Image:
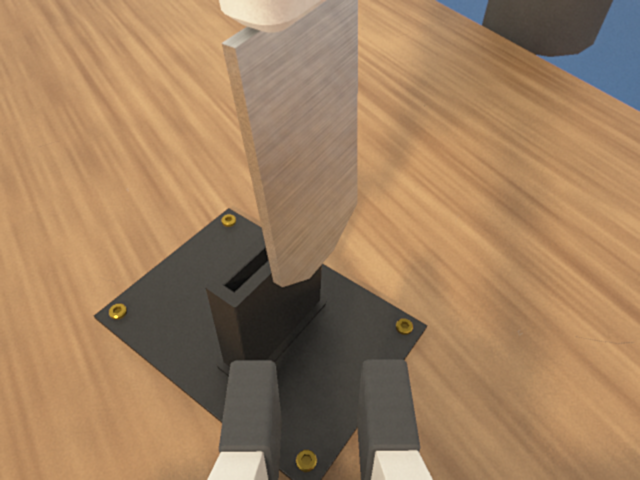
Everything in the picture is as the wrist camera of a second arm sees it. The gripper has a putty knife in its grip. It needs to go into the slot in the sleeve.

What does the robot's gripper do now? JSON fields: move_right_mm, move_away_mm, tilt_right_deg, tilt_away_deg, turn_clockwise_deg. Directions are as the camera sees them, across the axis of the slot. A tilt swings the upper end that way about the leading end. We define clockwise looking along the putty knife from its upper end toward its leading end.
{"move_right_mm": -12.3, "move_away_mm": 10.4, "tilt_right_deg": 5, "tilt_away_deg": 2, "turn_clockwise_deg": 1}
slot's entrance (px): [268, 251]
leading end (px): [319, 262]
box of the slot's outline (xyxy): [223, 216, 308, 291]
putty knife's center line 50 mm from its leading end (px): [302, 63]
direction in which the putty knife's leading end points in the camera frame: [0.06, 0.64, 0.76]
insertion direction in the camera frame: [-0.02, 0.67, 0.74]
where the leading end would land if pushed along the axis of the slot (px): [319, 283]
